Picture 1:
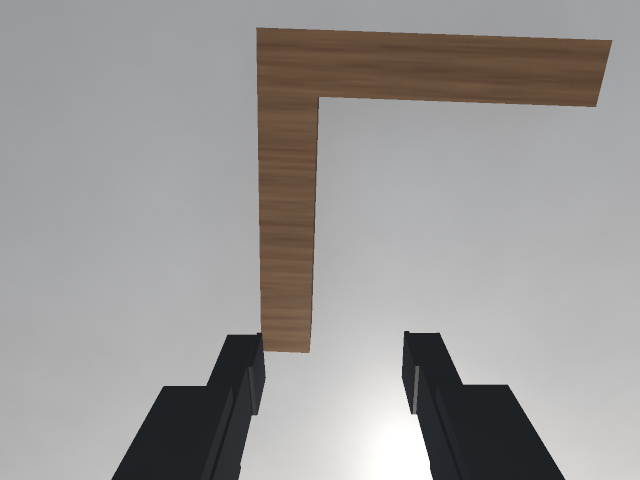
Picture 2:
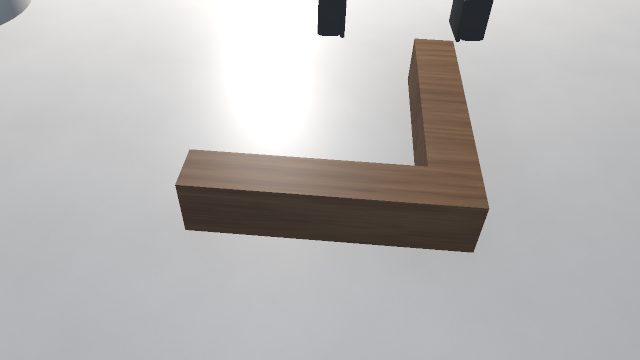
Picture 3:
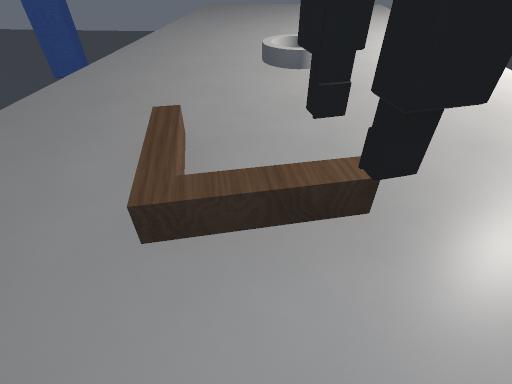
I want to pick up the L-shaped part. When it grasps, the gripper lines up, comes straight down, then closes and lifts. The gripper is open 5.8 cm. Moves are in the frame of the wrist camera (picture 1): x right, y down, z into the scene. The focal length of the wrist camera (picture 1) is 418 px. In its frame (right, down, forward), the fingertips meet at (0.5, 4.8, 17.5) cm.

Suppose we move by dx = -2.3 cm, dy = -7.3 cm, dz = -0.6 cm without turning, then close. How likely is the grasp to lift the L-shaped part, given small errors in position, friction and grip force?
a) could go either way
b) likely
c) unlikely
b

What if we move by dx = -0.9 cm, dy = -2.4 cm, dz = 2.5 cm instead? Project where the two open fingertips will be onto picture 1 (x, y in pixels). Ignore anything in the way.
(252, 291) and (373, 290)

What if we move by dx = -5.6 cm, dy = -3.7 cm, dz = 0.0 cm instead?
(131, 268) and (268, 266)

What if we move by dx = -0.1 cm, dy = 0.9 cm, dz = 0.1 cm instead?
(260, 376) and (398, 375)

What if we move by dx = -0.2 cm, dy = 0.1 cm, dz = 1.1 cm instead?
(263, 349) and (393, 348)
